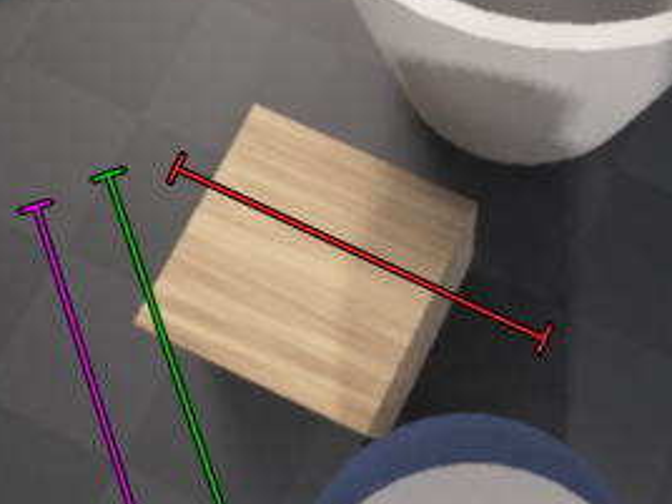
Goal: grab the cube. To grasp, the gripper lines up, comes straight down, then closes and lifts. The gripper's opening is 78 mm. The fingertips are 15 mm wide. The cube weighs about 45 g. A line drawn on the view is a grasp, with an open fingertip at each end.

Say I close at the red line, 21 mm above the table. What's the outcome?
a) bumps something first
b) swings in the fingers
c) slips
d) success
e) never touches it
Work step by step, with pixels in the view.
Open fingertips: (176, 168) and (544, 339)
Way in: clear.
The fingers overlap it by 21 mm from their tips.
Width at the pads: 41 mm
Once gripped, the pads press on it head-on.
Weight: about 45 g
Center of mass: (325, 287), 9 mm horizontally from the middle of where it's gripped
The pads can hold that.
Answer: d
